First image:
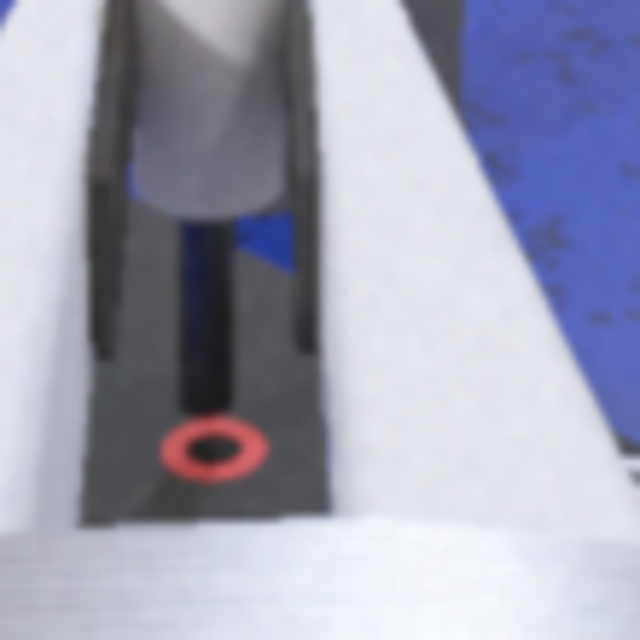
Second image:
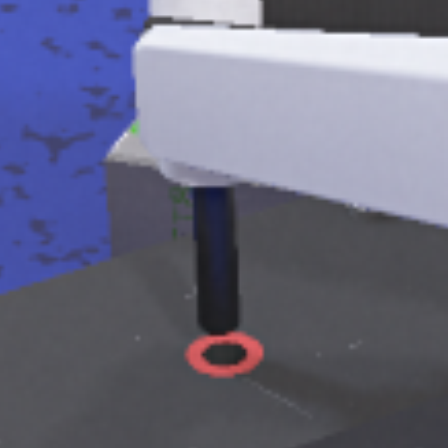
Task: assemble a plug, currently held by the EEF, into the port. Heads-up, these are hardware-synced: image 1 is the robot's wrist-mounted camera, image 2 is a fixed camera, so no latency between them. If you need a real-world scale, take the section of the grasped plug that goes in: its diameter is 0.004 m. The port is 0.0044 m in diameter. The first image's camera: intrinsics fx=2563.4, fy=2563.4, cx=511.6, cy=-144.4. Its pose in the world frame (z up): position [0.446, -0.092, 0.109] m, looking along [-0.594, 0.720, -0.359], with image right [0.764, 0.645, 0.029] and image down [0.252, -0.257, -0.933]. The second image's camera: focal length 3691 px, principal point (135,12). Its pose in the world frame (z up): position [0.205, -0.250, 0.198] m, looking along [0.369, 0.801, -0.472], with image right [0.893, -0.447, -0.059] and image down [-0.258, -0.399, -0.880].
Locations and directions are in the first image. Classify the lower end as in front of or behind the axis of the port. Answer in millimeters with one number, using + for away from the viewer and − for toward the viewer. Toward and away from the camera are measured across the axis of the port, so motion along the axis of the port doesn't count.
+0.2
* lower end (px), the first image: (205,410)
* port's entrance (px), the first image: (213,449)
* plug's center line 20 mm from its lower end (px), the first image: (209,155)
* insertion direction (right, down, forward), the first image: [-0.03, 0.93, 0.36]
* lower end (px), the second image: (219,328)
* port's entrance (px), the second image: (224,354)
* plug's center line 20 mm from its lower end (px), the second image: (211,141)
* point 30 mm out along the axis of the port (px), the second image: (209,75)
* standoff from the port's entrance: 3.1 mm
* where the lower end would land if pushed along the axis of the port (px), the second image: (221,356)
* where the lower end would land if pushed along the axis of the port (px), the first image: (206,448)

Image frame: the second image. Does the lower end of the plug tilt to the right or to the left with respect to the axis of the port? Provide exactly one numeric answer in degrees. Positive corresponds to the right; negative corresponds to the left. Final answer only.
-1

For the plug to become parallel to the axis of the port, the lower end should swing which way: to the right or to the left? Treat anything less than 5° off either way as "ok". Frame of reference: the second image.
ok
